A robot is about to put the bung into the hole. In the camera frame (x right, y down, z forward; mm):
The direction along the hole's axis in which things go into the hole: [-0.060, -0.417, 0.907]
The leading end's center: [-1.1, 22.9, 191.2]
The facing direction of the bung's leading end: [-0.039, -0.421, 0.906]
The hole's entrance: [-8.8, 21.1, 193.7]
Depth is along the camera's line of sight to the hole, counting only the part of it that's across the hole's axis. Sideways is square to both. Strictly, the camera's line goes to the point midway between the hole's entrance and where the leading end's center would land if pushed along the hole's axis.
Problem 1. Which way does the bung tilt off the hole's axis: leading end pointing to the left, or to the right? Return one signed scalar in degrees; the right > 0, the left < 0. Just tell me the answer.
1
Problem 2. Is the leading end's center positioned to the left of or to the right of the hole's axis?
right
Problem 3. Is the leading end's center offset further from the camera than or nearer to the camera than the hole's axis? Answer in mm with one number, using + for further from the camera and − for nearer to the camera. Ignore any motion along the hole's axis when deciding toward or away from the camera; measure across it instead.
1.0
